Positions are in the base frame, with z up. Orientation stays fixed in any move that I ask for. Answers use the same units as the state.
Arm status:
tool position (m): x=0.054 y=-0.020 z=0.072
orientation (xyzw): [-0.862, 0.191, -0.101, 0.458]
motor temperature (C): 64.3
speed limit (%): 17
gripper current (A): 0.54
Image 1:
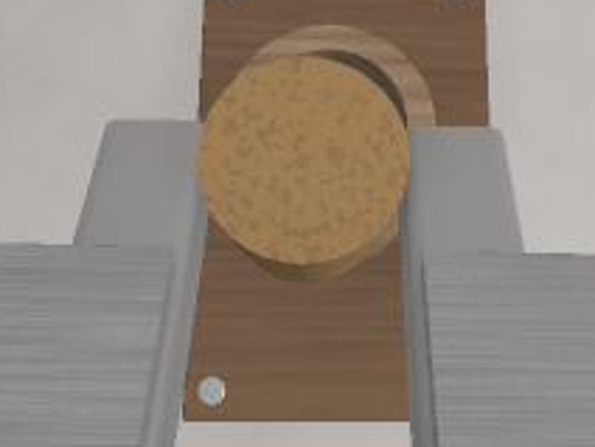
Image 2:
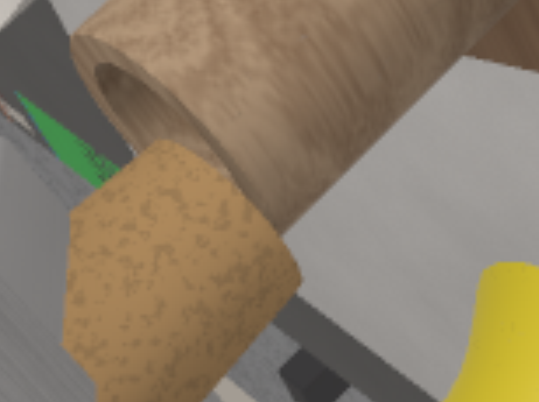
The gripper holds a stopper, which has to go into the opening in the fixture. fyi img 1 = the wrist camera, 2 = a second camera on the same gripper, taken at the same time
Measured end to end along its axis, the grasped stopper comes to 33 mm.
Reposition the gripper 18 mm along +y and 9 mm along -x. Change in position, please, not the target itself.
x=-0.009 y=0.018 z=0.000

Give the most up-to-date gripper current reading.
0.54 A
